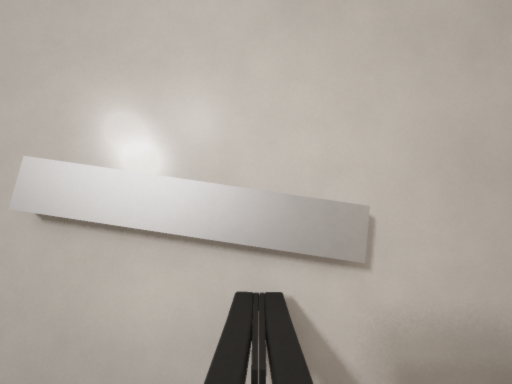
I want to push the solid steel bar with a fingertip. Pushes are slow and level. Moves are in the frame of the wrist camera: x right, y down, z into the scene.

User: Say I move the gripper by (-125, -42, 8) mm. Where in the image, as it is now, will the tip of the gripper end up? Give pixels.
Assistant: (2, 208)

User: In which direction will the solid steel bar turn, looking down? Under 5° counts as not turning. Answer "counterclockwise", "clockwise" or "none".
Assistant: none

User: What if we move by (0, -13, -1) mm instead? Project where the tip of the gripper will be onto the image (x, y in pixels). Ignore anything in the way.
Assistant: (259, 272)
